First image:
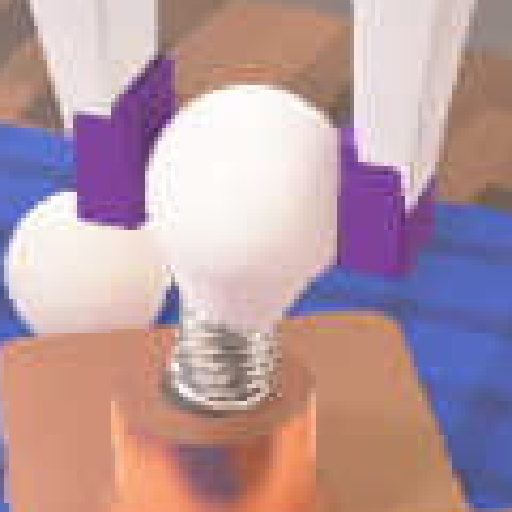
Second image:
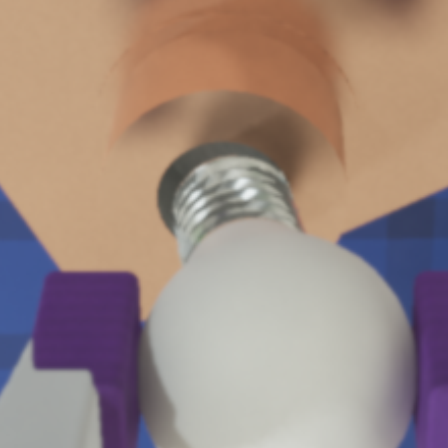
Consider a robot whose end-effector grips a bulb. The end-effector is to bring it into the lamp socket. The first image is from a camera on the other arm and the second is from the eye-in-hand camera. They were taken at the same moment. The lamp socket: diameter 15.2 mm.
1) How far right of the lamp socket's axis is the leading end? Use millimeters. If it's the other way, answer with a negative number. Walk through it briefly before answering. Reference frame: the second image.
Leading end at (231, 205), lamp socket at (223, 199)
Gap along the axis ≈ 1.2 mm
Pushed straight in, it lands at (232, 200)
Its miss has a component of 8.5 px right
Scale that way ≈ 8.87 px/mm
Offset = 8.5 / 8.87 = 1.0 mm
Answer: 1.0
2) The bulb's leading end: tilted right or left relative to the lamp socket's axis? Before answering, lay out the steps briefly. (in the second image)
Leading end at (231, 205)
30 mm back along its center line: (276, 369)
If it were straight, that would be at (224, 371)
The difference has a component of 51.9 px right
At about 10.42 px/mm, that's 51.9 / 10.42 = 5.0 mm
Its tail end leans asin(5.0 / 30) = 10° that way, so its leading end points left
Answer: left
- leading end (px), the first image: (219, 380)
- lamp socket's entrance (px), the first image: (213, 386)
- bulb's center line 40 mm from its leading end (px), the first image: (262, 128)
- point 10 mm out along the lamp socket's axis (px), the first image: (211, 324)
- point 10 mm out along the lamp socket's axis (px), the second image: (220, 248)
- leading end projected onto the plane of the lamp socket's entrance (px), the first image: (219, 387)
